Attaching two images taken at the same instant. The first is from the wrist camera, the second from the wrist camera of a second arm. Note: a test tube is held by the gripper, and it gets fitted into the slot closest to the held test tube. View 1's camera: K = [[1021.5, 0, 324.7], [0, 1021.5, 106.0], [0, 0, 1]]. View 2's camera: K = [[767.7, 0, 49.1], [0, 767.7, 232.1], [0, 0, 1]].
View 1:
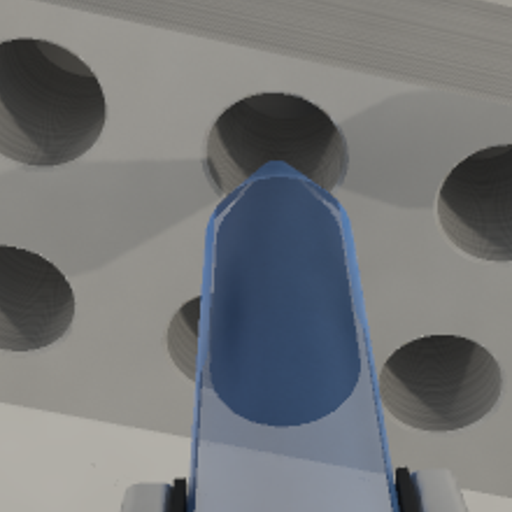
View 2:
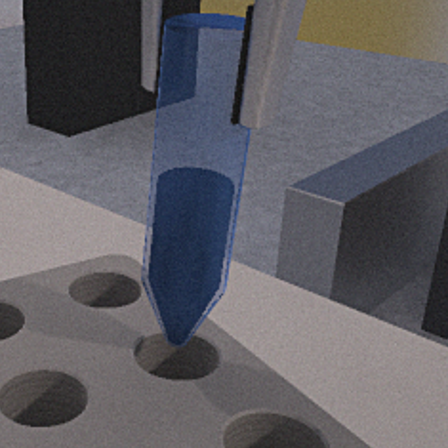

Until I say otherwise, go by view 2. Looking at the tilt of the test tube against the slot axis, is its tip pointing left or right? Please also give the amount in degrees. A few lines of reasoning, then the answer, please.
Tip at (176, 341)
50 mm back along its center line: (193, 204)
If it were straight, that would be at (183, 199)
The difference has a component of 9.3 px right
At about 3.46 px/mm, that's 9.3 / 3.46 = 2.7 mm
Its back end leans asin(2.7 / 50) = 3° that way, so its tip points left
Answer: 3° left
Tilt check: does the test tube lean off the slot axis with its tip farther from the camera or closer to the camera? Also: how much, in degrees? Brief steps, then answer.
Tip at (176, 341)
50 mm back along its center line: (193, 204)
If it were straight, that would be at (183, 199)
The difference has a component of 4.3 px closer to the camera
At about 1.35 px/mm, that's 4.3 / 1.35 = 3.2 mm
Its back end leans asin(3.2 / 50) = 4° that way, so its tip points farther from the camera
Answer: 4° farther
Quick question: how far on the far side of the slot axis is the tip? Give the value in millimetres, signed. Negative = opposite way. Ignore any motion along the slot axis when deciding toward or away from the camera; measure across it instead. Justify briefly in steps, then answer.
View 2: tip at (176, 341), slot at (176, 353)
View 1: tip at (275, 174), slot at (274, 157)
Let g be the gap along the axis, d the offset away from view 2's camera, and s the offset to the right in view 2
s ≈ -0.3 mm
In view 2 it looks 3.7 mm out along the axis: 0.82 g + 0.57 d = 3.7
In view 1 it looks 3.2 mm out along the axis: 0.48 g - 0.58 d - 0.66 s = 3.2
Solving: g = 5.1 mm, d = -0.9 mm
Answer: -0.9
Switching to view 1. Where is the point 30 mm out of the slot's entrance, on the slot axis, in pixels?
(264, 239)
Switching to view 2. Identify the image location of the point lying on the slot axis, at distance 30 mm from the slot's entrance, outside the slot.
(180, 272)
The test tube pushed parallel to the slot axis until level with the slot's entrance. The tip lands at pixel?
(175, 354)
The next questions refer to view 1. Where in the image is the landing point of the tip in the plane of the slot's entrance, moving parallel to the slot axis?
(277, 161)
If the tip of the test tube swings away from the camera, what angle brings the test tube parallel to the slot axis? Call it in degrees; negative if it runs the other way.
0
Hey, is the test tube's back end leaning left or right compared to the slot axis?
right
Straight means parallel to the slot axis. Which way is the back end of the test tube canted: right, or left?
It's canted right.
